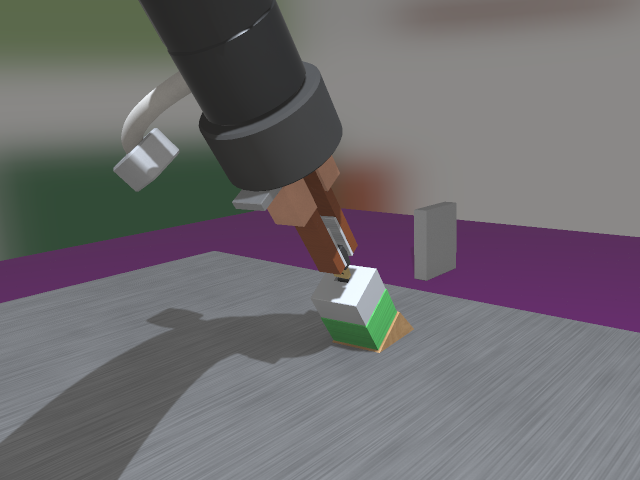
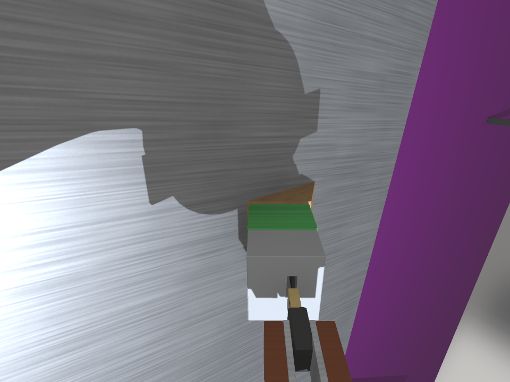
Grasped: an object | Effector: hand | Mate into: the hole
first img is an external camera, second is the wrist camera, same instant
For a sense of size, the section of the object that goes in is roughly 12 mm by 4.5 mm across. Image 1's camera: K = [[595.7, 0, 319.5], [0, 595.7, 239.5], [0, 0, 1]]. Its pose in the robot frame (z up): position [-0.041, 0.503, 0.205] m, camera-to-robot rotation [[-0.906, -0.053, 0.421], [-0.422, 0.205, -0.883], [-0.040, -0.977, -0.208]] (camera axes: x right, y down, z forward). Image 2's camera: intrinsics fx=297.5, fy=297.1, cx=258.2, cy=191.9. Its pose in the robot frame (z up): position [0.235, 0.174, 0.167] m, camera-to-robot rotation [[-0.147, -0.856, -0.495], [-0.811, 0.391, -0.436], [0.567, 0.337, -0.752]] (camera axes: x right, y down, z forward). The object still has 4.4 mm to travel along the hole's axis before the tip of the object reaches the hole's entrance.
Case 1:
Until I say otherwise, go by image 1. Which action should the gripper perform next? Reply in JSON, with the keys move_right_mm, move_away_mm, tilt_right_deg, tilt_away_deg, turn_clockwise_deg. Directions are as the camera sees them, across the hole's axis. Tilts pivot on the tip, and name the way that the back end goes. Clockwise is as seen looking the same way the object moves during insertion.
{"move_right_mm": -1.6, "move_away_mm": 1.7, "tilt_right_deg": -5, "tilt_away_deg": 3, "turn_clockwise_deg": 0}
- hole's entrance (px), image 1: [342, 279]
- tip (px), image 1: [342, 275]
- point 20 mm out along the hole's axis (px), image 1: [332, 260]
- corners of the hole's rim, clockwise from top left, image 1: [336, 275], [350, 277], [347, 282], [333, 280]
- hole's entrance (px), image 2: [291, 286]
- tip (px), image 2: [292, 297]
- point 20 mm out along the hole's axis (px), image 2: [296, 320]
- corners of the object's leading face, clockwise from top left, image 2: [288, 288], [298, 287], [296, 305], [286, 306]
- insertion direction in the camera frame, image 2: [0.00, -0.41, 0.91]
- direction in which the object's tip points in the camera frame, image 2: [-0.03, -0.50, 0.87]
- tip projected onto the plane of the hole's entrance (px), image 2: [291, 290]
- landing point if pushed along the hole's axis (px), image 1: [344, 279]
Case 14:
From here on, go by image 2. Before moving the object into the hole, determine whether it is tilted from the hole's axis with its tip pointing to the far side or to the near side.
near side
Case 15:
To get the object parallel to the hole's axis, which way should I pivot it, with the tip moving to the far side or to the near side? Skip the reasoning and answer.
far side
